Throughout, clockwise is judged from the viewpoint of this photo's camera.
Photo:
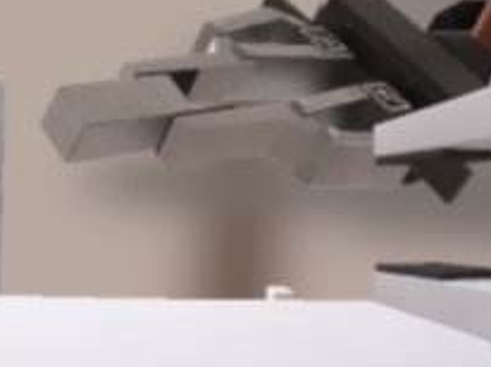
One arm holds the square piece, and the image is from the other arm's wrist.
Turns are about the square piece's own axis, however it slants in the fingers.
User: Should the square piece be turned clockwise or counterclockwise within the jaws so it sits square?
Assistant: counterclockwise
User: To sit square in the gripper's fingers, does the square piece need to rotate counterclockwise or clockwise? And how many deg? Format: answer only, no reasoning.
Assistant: 6 deg counterclockwise
